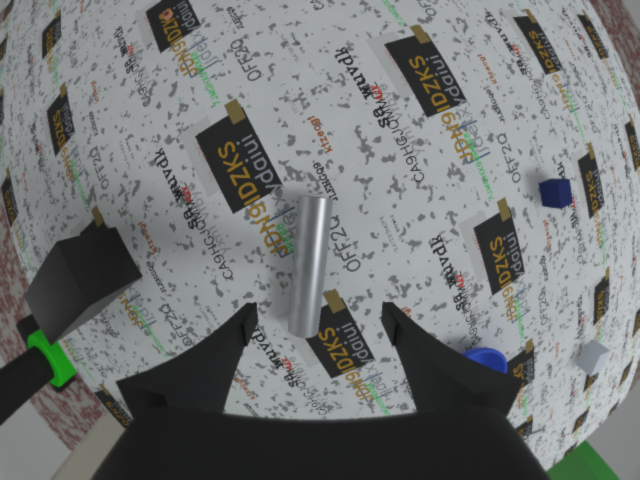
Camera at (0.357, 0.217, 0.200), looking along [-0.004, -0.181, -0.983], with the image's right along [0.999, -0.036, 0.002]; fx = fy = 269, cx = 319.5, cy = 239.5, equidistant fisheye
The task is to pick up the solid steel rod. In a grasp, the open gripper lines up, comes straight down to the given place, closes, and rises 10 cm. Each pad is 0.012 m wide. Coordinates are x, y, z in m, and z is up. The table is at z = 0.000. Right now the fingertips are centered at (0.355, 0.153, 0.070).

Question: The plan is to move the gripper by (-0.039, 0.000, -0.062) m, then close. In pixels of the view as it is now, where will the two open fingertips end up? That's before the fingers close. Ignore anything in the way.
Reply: (226, 276) and (311, 277)

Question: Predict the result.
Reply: A finger hits the solid steel rod on the way in.

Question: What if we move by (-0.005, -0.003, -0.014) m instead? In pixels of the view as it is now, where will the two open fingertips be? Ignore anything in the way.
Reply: (254, 306) and (367, 306)

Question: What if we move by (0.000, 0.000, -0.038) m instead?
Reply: (269, 287) and (369, 287)

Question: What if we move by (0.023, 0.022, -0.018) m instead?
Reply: (300, 262) and (413, 260)

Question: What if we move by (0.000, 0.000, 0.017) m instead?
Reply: (250, 327) and (388, 326)

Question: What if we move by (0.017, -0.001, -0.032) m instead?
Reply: (294, 292) and (396, 290)

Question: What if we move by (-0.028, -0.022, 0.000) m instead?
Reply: (217, 344) and (330, 349)

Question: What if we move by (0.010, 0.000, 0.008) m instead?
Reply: (274, 318) and (404, 316)
